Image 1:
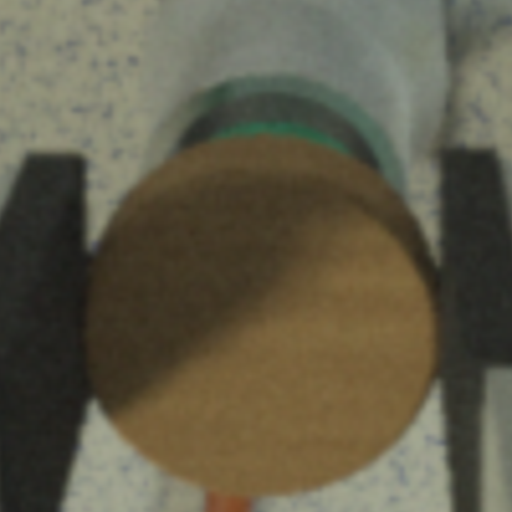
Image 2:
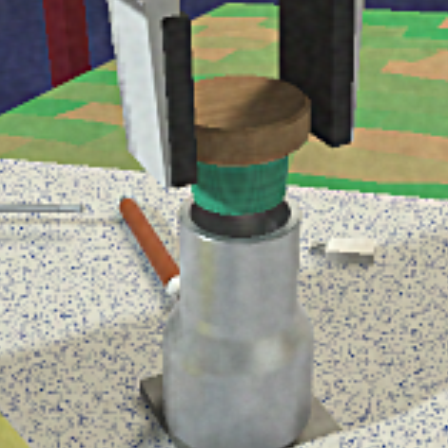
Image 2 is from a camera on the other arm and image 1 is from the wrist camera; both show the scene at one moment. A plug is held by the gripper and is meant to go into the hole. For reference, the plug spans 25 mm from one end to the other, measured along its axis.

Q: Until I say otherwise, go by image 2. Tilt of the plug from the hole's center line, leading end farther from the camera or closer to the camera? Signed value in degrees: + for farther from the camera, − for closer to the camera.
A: 0

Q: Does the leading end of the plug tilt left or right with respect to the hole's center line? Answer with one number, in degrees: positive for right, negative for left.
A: 2

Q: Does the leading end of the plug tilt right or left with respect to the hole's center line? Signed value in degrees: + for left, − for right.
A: -2

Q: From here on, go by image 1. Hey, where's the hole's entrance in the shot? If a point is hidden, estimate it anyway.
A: (272, 200)

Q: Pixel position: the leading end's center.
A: (271, 222)

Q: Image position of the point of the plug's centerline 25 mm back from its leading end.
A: (259, 340)

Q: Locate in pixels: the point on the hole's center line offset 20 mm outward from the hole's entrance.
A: (258, 283)

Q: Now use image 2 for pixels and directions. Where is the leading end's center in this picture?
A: (239, 191)

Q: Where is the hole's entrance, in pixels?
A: (240, 211)

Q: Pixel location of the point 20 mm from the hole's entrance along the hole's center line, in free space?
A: (240, 141)

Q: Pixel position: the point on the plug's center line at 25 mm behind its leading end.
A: (236, 100)

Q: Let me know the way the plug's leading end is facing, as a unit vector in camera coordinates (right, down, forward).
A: [0.01, 0.91, 0.42]

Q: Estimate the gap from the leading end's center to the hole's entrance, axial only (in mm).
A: 5.9 mm

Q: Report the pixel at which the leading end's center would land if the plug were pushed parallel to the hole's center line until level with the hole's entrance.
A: (239, 211)

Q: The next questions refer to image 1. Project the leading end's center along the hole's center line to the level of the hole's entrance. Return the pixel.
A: (275, 200)

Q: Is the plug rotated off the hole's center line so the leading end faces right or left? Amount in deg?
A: left, 2 degrees
